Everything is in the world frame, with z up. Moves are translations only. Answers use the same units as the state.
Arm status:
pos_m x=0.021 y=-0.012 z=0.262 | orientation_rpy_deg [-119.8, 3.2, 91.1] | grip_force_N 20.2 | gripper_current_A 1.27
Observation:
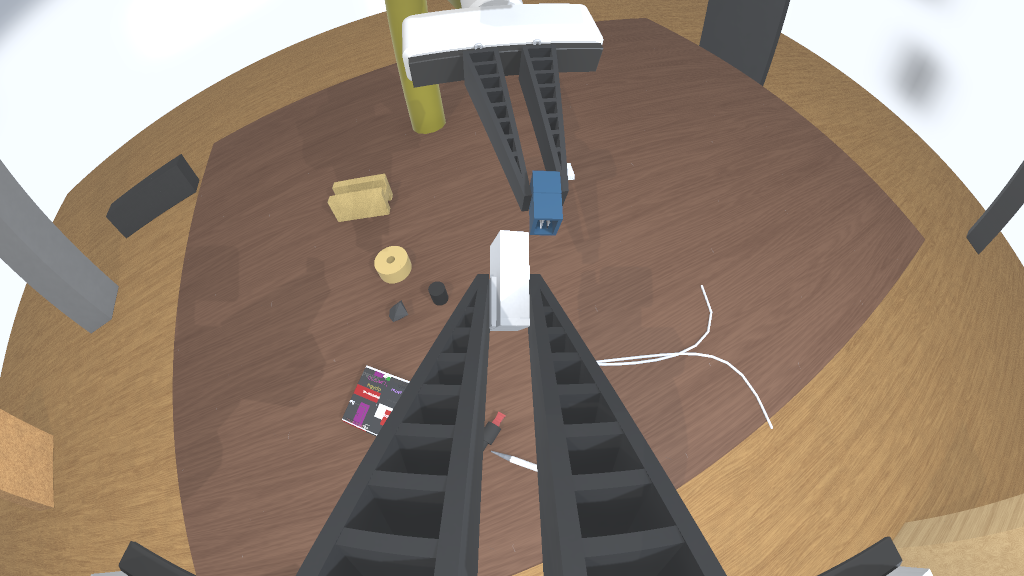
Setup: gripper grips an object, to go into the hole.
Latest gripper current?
1.27 A

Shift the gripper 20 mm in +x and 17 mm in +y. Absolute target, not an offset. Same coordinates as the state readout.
x=0.041 y=0.005 z=0.262
